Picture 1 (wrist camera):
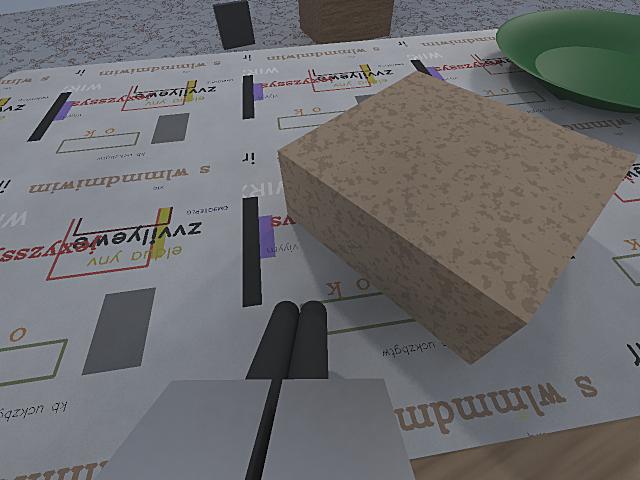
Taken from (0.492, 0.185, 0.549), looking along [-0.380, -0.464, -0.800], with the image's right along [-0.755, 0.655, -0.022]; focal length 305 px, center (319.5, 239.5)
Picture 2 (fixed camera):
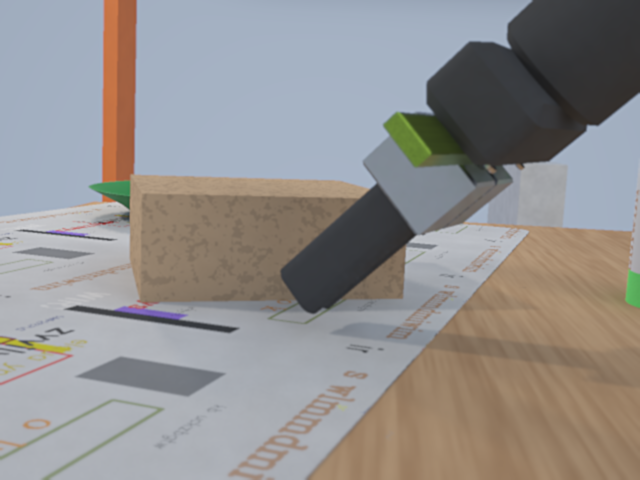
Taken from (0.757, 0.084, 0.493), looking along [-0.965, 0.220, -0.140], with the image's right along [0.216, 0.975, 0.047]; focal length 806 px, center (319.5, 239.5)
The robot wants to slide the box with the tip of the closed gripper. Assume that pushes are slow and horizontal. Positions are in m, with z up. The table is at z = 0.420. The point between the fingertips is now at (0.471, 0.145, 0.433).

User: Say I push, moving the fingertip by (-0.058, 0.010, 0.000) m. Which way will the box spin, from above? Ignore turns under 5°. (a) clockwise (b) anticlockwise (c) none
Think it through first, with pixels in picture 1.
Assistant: The push goes from (300, 325) to (415, 258).
In picture 1, it goes mostly right.
The center of mass is at (438, 189). Projected to the push's height, it's at (433, 202).
The push's line passes below the center of mass.
Pushing right, below the center of mass, turns it counterclockwise.
Answer: b
